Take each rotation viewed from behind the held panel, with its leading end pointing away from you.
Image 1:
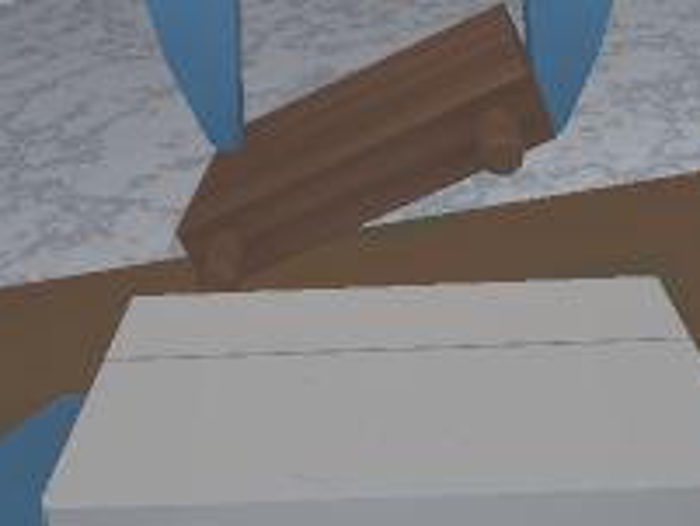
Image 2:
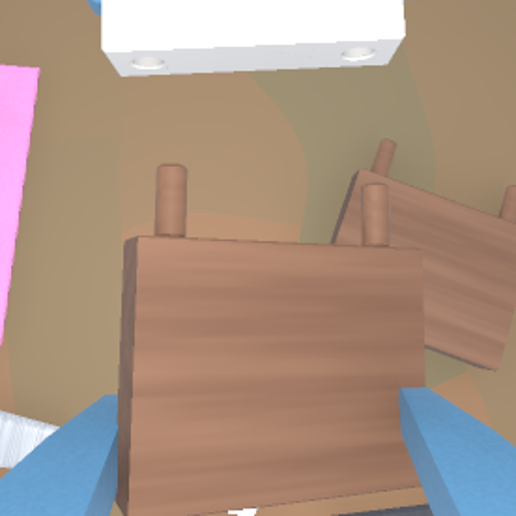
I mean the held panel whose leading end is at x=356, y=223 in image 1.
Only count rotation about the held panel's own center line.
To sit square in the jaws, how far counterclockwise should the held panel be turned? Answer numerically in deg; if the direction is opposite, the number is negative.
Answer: 24.5
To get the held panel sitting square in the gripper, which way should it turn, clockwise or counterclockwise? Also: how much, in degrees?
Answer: Counterclockwise, 24.5°
